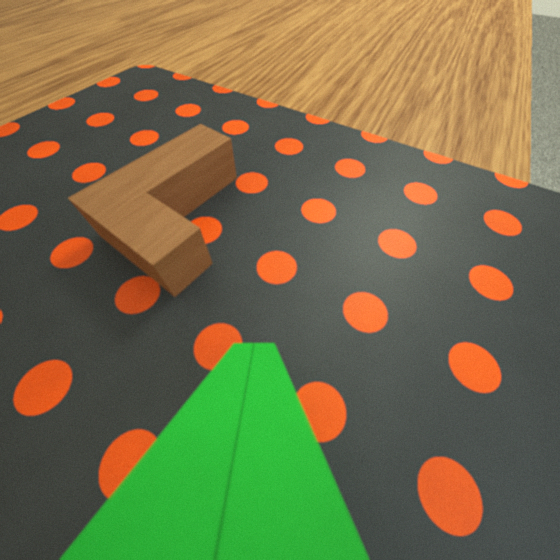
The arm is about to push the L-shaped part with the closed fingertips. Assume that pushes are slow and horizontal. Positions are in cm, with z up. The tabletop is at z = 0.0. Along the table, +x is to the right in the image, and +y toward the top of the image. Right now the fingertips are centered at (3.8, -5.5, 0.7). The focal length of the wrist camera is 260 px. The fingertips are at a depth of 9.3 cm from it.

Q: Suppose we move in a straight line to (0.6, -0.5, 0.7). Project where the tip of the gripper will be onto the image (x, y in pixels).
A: (190, 244)

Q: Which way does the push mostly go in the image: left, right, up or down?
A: up

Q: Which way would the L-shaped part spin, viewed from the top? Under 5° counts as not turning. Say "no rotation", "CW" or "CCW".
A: no rotation

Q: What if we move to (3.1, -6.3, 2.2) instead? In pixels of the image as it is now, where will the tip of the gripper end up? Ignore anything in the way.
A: (224, 364)
